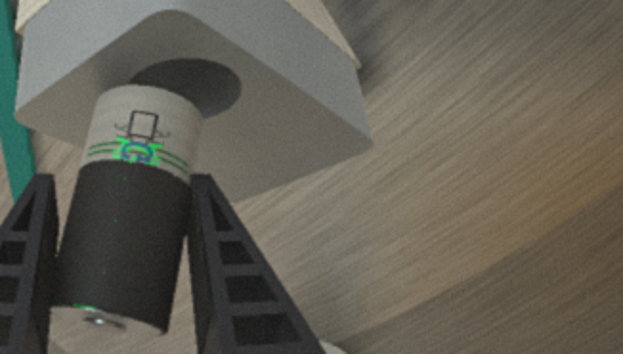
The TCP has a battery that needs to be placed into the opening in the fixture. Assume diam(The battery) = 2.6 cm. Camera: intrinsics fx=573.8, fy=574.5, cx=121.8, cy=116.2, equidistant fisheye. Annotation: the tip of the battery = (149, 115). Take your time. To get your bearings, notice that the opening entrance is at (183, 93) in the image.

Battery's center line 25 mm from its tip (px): (129, 212)
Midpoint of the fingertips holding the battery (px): (122, 200)
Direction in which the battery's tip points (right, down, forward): [0.20, -0.85, 0.49]
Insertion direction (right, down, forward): [0.00, -0.86, 0.51]
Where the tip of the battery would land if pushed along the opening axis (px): (148, 93)
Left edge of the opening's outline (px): (125, 95)
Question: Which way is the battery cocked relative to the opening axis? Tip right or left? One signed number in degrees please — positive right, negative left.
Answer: 12
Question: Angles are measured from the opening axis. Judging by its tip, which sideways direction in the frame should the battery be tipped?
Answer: Left
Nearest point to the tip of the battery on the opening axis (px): (185, 114)
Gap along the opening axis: 6.0 mm
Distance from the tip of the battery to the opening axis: 8.5 mm
